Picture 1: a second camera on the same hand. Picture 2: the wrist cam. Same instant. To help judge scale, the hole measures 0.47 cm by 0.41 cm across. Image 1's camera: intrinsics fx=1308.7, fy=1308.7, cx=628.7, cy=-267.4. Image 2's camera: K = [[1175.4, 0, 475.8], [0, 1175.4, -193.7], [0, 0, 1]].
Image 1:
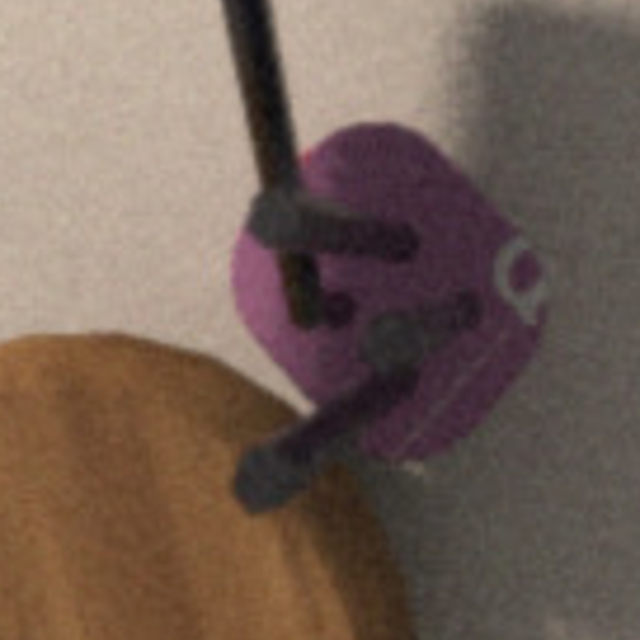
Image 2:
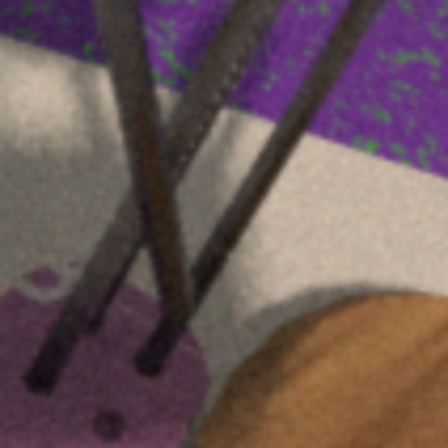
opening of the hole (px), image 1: x=338, y=309
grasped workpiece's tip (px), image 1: x=308, y=315
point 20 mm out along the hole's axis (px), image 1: x=309, y=314
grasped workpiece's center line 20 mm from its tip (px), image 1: x=285, y=199
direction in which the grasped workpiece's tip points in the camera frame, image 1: [-0.04, 0.80, 0.60]
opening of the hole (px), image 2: x=109, y=424
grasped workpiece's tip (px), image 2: x=179, y=309
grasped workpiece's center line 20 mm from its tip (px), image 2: x=157, y=204
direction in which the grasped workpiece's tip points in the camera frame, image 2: [-0.04, 0.80, 0.60]
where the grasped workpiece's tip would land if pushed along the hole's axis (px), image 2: x=109, y=424
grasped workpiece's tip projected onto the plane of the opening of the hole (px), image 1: x=337, y=310
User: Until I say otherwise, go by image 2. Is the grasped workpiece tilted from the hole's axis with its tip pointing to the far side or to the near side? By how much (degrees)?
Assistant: far side, 22°
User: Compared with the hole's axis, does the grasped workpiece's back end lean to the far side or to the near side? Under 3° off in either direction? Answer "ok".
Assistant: near side
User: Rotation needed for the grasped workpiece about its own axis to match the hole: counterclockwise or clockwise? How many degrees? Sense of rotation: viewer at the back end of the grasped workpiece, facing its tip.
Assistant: Unclear from this view: probably between 32° clockwise and 0°. I'd look again from closer, or from another side.
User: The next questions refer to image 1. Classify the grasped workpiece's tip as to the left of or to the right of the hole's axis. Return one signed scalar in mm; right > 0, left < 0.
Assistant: 0
